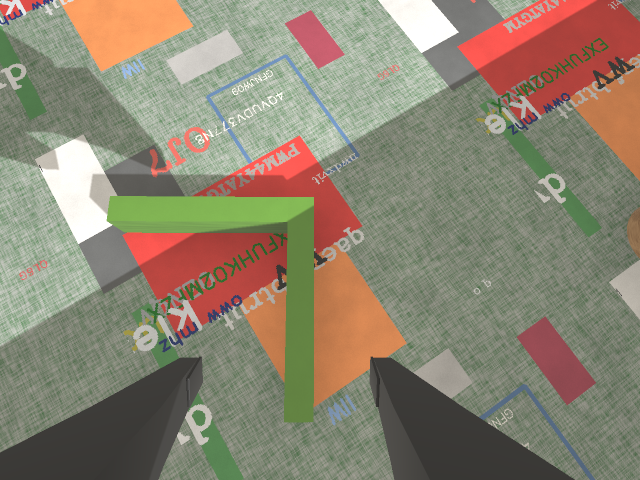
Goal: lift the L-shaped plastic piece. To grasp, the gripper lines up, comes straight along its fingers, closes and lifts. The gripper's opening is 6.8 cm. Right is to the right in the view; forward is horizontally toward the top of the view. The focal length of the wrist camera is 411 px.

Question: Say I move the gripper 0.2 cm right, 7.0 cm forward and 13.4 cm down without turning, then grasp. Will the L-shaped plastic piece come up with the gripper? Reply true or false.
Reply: true
